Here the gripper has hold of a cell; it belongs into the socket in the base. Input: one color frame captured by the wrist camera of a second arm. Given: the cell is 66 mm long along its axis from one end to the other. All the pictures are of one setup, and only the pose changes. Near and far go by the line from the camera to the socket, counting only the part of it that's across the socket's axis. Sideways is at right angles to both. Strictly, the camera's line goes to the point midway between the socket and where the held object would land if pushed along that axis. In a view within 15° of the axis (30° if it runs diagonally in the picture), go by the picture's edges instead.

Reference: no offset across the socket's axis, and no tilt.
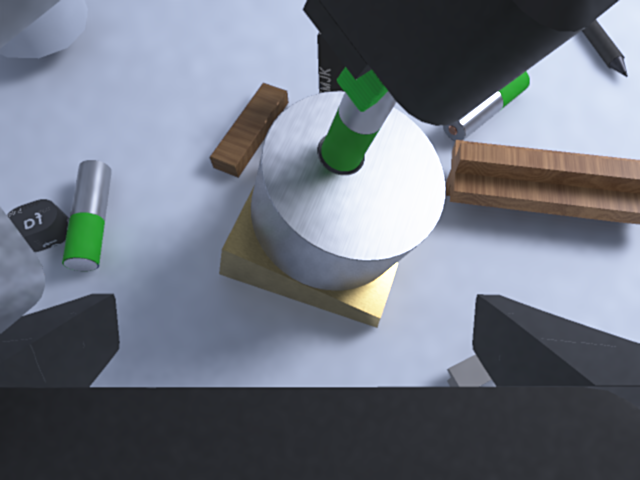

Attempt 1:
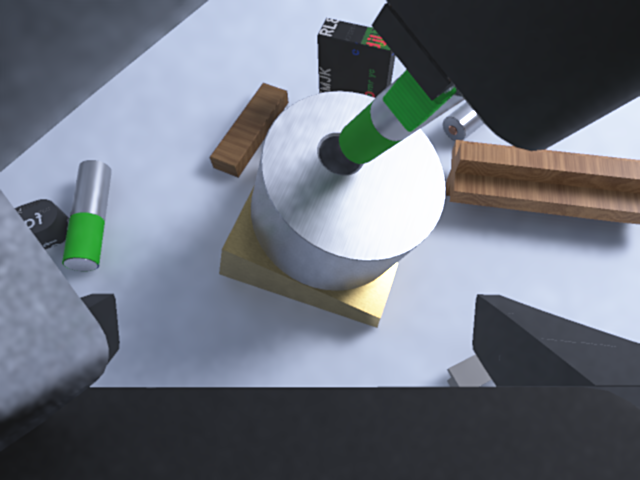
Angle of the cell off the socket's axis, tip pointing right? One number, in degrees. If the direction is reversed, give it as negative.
-12.5

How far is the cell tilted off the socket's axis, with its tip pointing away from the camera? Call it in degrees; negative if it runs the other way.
7.4
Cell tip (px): [358, 143]
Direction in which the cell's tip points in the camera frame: [-0.36, 0.15, 0.92]

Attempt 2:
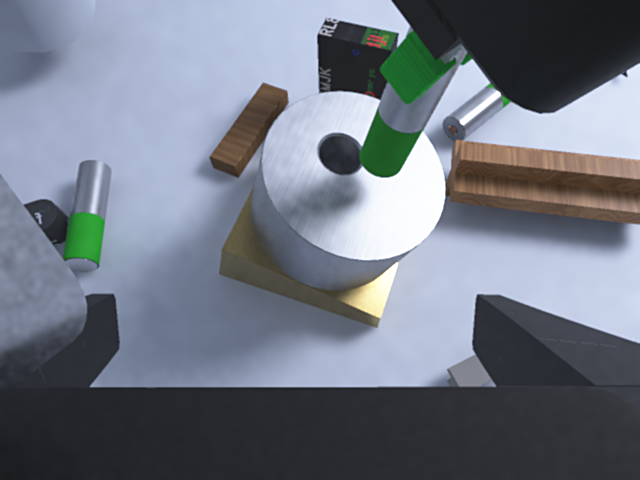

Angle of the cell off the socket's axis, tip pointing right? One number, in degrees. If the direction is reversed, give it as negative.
5.5

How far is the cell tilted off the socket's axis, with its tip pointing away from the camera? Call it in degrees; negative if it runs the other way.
-1.9
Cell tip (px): [381, 159]
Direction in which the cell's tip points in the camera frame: [-0.16, 0.44, 0.89]

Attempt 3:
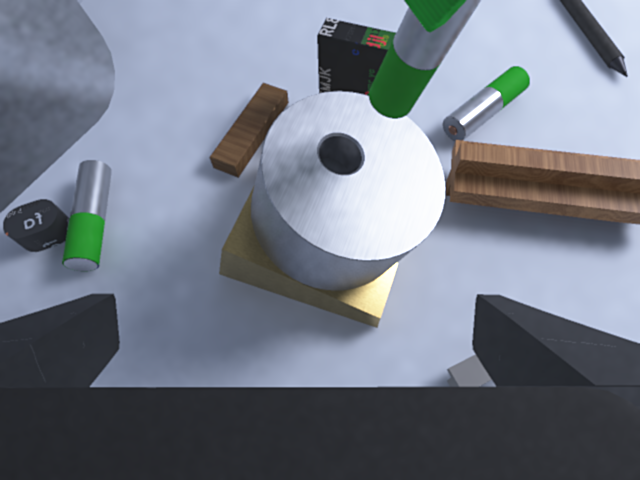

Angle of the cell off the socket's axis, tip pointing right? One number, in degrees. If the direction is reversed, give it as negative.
1.0

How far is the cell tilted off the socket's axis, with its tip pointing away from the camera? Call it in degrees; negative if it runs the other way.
1.8
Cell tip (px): [390, 99]
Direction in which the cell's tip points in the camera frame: [-0.20, 0.34, 0.92]

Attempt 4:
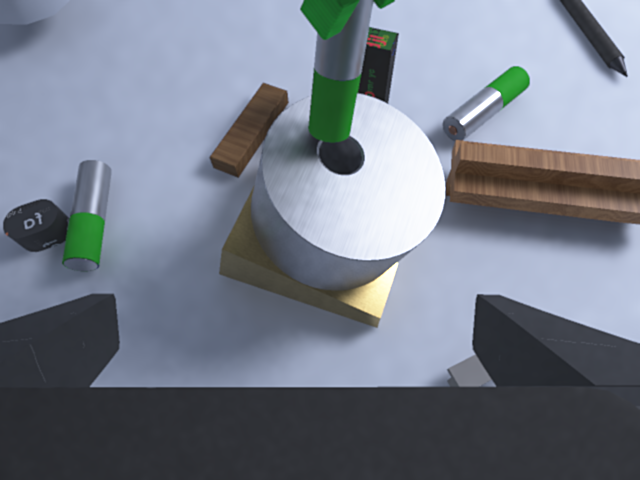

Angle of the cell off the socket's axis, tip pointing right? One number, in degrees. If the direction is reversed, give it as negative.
13.8

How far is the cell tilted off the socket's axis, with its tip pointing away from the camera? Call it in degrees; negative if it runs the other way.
-16.2
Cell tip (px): [329, 130]
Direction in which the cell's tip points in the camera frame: [-0.10, 0.66, 0.74]

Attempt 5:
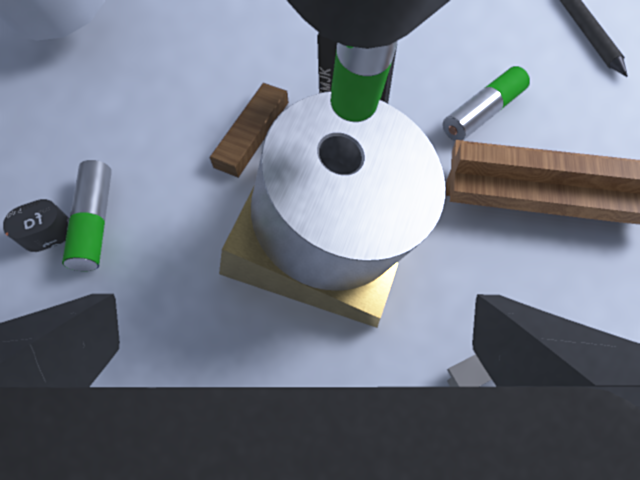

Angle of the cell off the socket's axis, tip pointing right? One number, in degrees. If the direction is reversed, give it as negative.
7.2

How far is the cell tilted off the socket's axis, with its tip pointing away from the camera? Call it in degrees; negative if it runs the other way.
8.9
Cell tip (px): [354, 101]
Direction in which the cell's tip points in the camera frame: [-0.06, 0.28, 0.96]

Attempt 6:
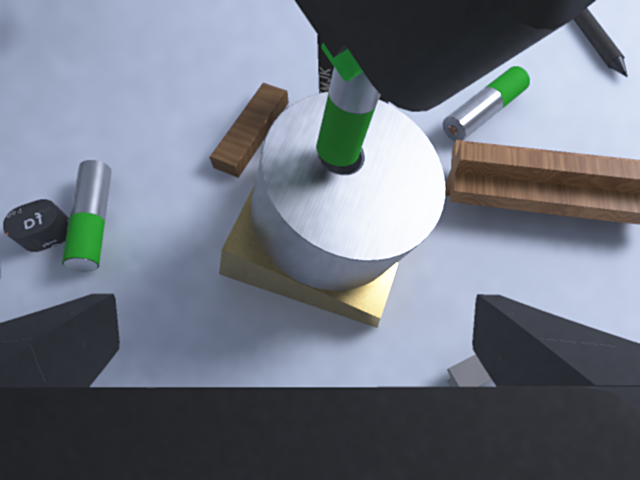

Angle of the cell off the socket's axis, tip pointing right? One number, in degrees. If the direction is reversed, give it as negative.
7.3

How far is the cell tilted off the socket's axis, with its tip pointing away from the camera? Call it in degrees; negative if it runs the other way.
-8.5
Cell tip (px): [337, 149]
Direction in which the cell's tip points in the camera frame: [-0.17, 0.53, 0.83]

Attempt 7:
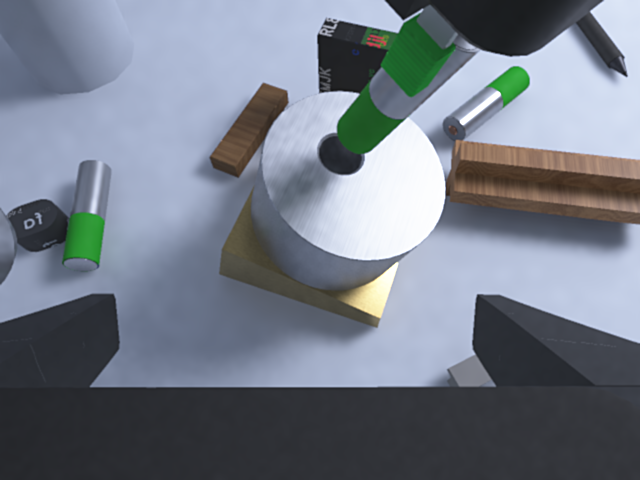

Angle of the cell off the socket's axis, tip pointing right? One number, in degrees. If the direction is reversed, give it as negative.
-9.8

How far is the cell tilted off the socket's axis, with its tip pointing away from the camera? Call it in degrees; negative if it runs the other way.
1.2
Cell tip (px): [356, 133]
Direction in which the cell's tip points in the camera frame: [-0.37, 0.26, 0.89]
